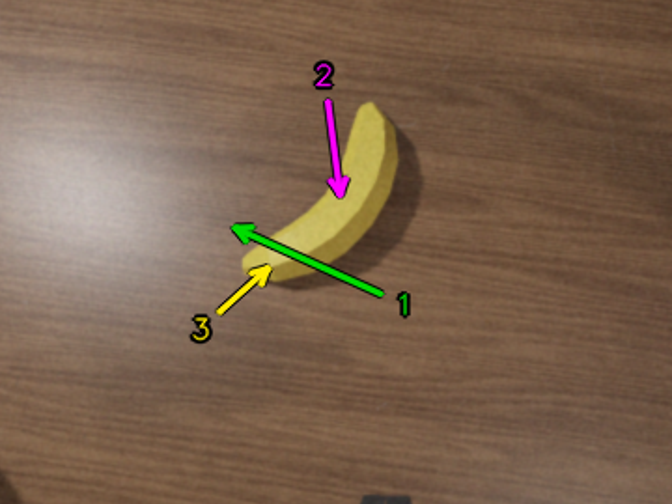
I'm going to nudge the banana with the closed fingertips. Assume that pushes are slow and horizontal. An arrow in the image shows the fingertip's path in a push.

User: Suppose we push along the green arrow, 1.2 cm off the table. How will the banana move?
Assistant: It slides, and turns clockwise by about 30° (seen from above).
